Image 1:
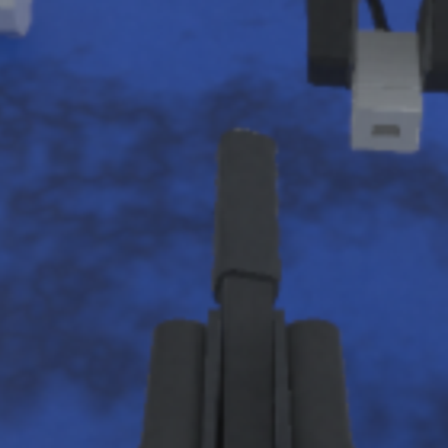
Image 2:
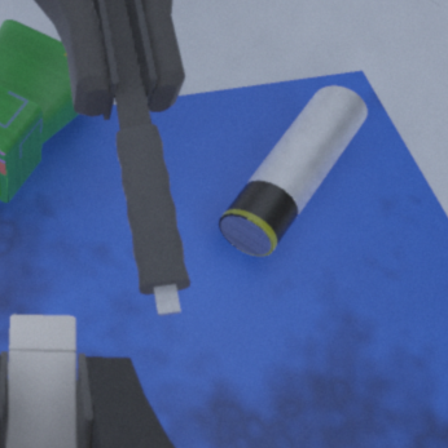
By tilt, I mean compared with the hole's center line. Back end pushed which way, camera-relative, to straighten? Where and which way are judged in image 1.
Away from the camera.
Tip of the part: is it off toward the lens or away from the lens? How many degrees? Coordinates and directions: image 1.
Away from the lens, 4°
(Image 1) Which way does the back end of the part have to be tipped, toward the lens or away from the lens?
Away from the lens
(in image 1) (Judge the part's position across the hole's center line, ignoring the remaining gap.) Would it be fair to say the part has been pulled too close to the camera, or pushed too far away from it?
pushed
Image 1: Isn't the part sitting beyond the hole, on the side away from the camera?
Yes
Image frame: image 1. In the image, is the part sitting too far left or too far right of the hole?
Left
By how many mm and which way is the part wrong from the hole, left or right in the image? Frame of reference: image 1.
22.4 mm left
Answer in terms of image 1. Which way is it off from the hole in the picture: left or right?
Left
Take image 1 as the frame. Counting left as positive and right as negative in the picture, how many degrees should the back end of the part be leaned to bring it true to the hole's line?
6°
